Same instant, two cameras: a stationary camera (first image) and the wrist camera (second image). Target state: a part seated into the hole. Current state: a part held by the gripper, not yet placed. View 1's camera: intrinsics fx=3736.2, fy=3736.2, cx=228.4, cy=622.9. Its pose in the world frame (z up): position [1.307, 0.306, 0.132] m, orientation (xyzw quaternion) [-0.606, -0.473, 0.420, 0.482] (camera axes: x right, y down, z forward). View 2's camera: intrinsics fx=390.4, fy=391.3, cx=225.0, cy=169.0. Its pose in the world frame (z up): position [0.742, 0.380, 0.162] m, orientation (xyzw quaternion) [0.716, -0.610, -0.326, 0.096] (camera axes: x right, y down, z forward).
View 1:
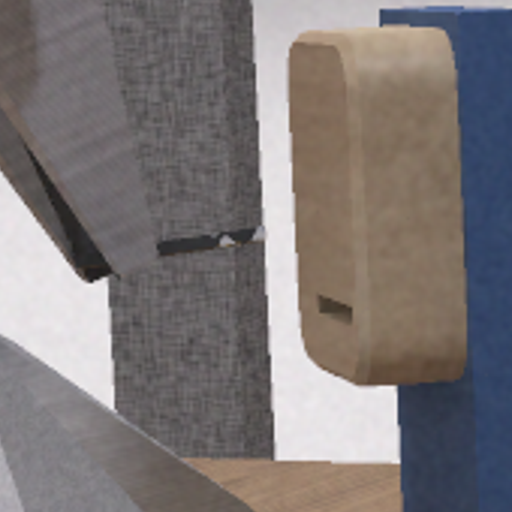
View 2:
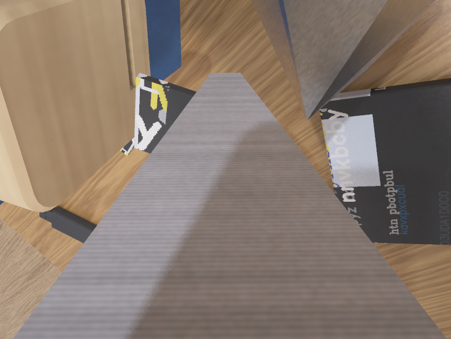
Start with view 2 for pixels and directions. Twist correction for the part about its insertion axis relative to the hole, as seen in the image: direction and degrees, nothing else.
clockwise 6°

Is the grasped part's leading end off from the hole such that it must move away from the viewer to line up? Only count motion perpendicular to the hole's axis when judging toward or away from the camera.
yes

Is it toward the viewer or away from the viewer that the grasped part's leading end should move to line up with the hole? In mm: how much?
away, 5.2 mm

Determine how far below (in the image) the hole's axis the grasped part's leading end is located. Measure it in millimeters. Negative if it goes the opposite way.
17.2

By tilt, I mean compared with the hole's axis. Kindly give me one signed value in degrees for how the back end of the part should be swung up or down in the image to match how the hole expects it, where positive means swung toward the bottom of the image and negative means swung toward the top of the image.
-7°

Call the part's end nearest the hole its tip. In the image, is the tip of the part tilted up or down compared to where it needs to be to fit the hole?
up

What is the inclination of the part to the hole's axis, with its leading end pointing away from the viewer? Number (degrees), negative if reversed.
-10

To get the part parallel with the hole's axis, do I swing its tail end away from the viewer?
no

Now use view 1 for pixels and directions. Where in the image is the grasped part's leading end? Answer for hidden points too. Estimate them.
[265, 233]

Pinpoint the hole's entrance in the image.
[335, 310]

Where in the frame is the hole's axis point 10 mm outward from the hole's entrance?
[276, 314]

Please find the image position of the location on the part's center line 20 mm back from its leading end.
[147, 251]

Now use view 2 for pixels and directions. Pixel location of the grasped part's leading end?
[136, 112]

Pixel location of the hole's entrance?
[129, 46]

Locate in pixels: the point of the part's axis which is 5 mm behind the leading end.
[153, 118]

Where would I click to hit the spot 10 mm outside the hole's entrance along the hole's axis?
[160, 52]

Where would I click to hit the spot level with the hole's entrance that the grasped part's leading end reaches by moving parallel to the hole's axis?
[109, 106]

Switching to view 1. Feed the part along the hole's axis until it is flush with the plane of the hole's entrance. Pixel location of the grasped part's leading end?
[314, 230]
